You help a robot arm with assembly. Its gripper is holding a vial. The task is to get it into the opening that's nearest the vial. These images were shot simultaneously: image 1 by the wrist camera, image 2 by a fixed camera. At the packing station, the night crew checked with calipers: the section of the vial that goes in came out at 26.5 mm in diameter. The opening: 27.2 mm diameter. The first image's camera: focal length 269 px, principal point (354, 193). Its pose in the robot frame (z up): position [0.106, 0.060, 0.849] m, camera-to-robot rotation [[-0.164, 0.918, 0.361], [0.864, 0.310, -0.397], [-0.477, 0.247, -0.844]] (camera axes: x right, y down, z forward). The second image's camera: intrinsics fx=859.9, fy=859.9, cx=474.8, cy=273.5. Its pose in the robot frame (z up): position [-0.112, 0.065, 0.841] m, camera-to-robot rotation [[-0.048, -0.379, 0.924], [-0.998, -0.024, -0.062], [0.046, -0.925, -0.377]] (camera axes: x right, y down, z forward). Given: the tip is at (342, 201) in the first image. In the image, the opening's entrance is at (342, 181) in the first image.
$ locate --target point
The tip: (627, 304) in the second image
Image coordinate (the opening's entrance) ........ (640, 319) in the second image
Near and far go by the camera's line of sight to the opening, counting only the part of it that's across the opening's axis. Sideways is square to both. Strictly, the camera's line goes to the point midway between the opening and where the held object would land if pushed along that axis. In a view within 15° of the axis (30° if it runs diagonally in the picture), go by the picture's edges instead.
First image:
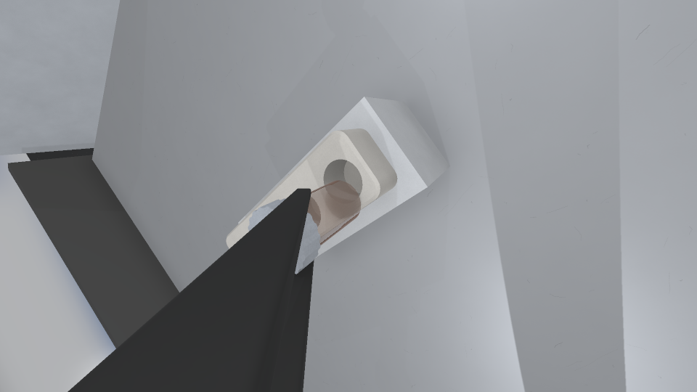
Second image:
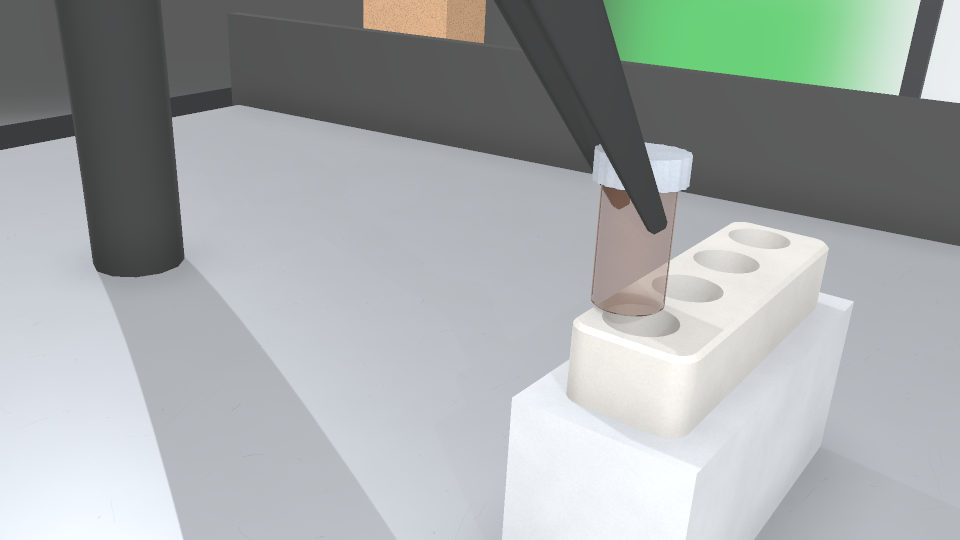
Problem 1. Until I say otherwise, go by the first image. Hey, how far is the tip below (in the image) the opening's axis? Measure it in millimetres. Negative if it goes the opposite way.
10.5
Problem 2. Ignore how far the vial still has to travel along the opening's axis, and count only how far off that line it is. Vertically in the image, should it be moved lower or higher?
Higher
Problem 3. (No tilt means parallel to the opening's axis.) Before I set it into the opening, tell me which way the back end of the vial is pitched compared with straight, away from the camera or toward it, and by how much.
Away from the camera by 2°
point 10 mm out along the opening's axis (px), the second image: (644, 293)
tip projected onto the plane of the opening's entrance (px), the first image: (343, 200)
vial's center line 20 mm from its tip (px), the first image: (323, 212)
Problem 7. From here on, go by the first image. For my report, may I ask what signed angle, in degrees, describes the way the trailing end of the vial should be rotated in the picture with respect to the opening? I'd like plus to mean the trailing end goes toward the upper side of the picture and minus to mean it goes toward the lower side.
+2°
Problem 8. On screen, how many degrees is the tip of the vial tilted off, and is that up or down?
2°, up
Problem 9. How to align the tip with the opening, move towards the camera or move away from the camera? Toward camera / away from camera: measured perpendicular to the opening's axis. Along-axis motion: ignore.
towards
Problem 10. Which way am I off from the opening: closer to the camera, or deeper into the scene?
Deeper into the scene.
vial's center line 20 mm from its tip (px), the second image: (632, 251)
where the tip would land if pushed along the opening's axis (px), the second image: (626, 306)
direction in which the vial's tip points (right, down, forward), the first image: [0.48, -0.30, 0.82]
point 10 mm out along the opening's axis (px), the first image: (333, 185)
